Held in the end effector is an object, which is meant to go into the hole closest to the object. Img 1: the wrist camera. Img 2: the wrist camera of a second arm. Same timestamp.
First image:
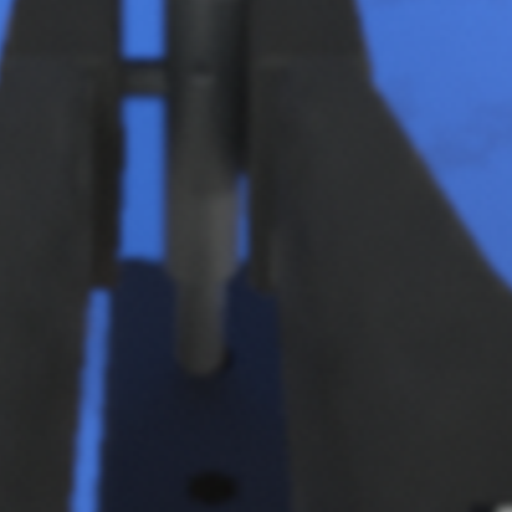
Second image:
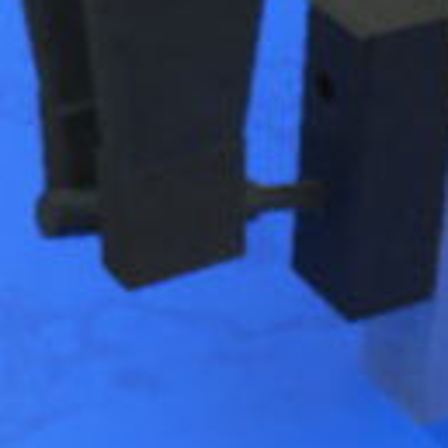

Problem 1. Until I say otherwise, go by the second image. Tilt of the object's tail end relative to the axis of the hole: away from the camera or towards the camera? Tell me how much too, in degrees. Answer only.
6° towards

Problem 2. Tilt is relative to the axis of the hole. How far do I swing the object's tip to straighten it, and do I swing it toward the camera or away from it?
6°, toward the camera

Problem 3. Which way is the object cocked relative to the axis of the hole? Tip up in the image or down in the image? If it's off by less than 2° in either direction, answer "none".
down

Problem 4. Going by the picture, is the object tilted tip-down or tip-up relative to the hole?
tip-down

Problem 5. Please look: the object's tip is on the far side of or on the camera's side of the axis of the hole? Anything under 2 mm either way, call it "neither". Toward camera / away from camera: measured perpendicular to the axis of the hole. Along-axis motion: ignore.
neither

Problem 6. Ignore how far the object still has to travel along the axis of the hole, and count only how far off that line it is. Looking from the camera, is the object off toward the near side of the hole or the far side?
Near side
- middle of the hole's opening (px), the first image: (209, 356)
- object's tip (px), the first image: (199, 358)
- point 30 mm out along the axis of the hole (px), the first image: (211, 57)
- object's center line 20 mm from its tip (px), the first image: (201, 186)
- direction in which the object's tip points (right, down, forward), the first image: [0.01, 0.86, 0.51]
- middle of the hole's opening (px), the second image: (317, 196)
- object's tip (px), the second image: (318, 194)
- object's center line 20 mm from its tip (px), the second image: (203, 203)
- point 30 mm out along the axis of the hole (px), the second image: (140, 244)
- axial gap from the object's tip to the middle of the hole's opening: 1 mm
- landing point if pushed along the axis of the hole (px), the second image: (321, 193)
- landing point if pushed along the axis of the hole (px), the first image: (199, 362)
